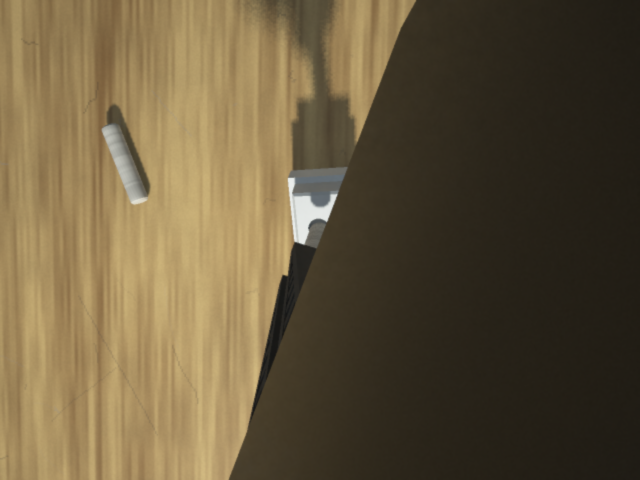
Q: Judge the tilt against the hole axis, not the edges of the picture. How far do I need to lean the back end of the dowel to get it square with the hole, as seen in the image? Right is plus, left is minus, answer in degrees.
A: 5°

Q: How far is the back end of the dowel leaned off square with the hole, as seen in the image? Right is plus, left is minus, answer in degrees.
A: -5°

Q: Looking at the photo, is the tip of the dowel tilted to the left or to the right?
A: To the right.

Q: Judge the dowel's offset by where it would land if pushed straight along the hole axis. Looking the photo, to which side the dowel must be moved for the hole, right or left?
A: Left

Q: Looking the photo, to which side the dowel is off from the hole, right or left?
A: Right

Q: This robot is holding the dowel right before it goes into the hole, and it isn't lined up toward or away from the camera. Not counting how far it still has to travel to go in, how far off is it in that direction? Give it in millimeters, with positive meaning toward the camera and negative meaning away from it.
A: +3.6 mm

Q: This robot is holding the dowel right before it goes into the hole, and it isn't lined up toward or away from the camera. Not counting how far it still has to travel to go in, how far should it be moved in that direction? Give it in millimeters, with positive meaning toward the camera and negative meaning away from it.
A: -3.6 mm
